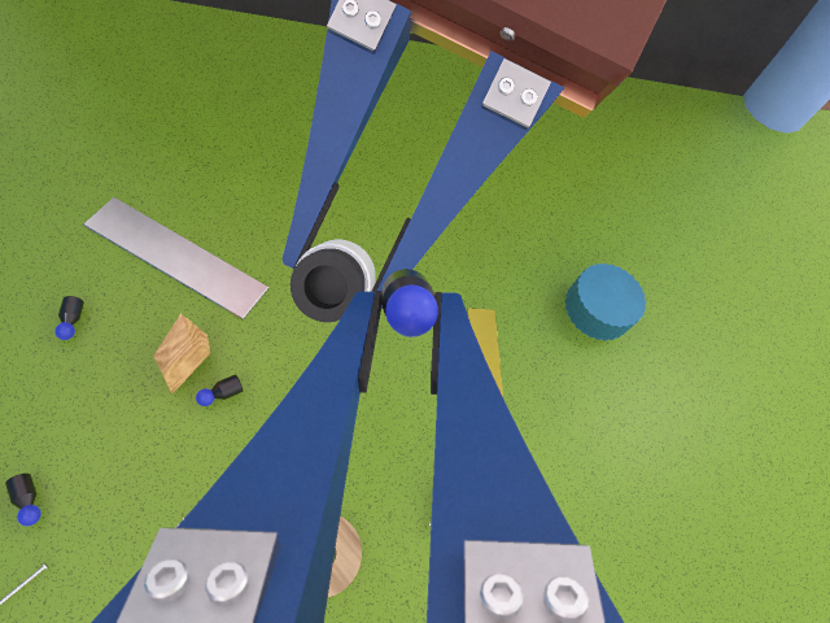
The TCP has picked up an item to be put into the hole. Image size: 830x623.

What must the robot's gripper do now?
Swing the item's tail end 7 degrees to the left, pivoting on its leading end. Shift the item 27.4 mm to the left and 3.2 mm toward the bottom of the picture. Then push it straight in.
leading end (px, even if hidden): (406,293)
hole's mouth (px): (325,287)
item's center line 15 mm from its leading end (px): (409,303)
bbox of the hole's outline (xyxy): [303, 265, 347, 308]
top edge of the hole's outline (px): (325,265)
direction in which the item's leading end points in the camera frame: [-0.07, -0.20, 0.98]
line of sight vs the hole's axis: 15 degrees
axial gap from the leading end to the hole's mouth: 26.7 mm
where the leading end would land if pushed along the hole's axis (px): (412,277)
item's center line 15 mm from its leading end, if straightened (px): (401,304)
